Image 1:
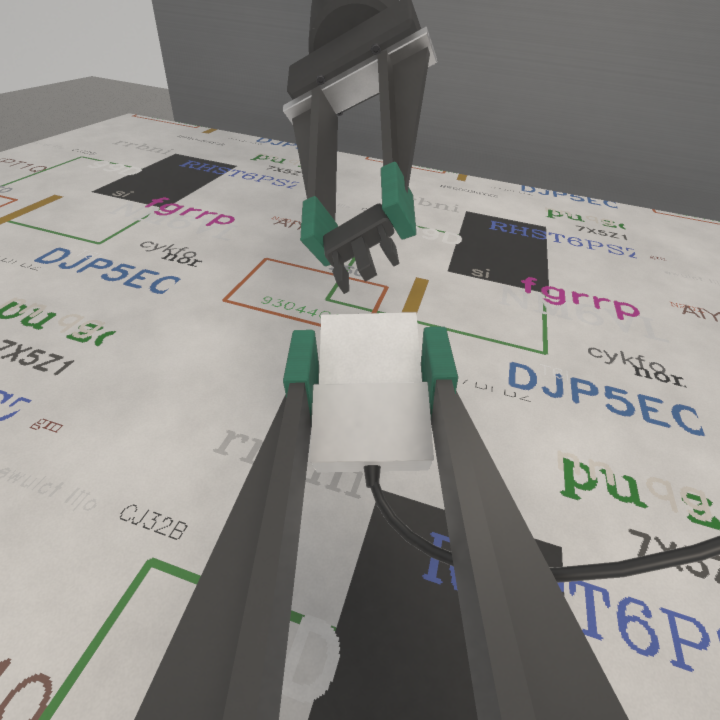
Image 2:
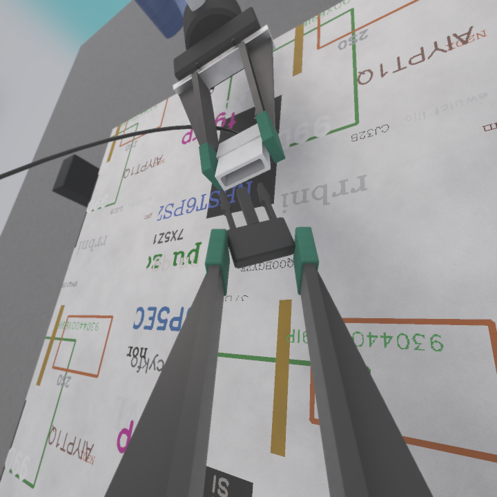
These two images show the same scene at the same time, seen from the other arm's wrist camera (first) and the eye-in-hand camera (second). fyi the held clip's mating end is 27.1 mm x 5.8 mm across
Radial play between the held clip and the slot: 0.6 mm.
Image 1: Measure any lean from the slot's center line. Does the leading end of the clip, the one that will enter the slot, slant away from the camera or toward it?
toward

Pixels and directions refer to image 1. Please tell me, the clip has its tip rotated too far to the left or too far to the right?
Too far to the right.

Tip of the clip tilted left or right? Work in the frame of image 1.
Right

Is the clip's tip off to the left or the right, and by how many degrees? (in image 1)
The right, 7°
